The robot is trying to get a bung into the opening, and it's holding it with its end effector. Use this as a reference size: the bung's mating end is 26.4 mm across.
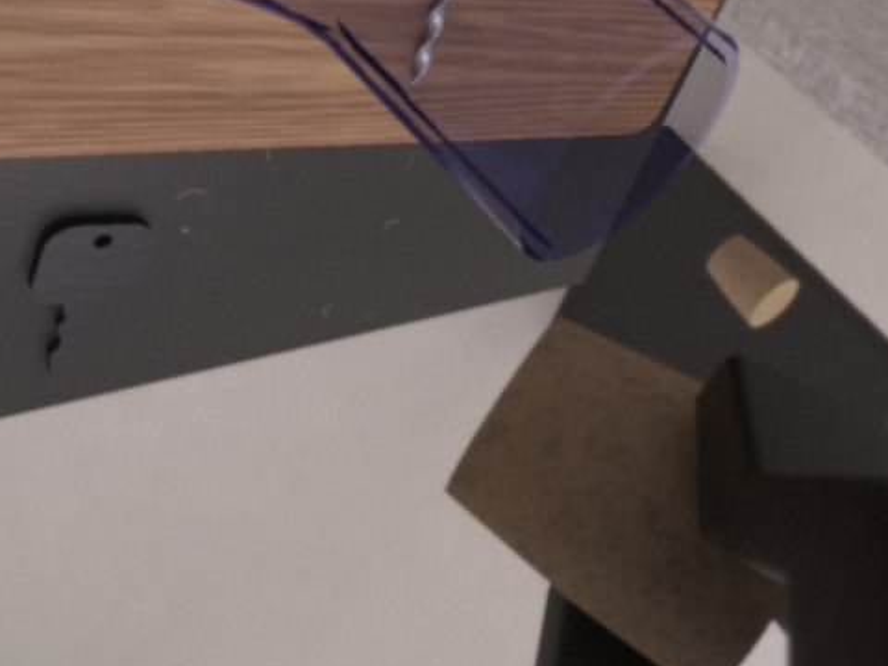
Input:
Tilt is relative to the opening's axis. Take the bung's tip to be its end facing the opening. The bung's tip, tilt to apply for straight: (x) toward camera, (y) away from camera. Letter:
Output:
y
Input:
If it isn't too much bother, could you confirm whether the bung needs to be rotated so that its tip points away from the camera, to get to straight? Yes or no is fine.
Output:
Yes
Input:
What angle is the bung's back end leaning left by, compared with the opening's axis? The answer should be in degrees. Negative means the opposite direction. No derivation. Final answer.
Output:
-14
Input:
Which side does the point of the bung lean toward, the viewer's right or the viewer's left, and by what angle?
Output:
The viewer's left, 14°
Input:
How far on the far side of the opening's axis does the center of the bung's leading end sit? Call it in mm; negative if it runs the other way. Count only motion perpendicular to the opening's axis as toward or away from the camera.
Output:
12
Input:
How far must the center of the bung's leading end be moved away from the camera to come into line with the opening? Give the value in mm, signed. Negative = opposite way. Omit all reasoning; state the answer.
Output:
-12
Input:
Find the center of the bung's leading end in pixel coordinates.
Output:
(504, 402)
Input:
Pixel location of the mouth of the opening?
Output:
(634, 151)
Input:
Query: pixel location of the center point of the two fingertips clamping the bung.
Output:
(704, 513)
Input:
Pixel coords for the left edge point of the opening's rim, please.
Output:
(540, 241)
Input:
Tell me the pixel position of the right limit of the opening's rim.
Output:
(726, 64)
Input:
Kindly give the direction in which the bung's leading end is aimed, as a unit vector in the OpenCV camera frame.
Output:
[-0.85, -0.53, 0.06]
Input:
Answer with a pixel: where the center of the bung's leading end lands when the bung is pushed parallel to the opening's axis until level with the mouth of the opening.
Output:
(470, 364)
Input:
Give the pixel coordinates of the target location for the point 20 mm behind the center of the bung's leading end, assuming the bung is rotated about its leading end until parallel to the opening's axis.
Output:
(627, 543)
